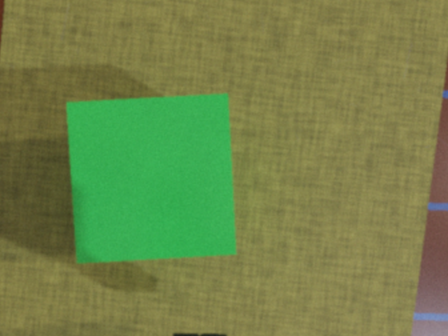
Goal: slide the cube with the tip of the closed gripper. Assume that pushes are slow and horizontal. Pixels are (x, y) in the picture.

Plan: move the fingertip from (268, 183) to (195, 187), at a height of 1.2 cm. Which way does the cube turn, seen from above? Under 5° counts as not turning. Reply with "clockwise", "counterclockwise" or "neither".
neither
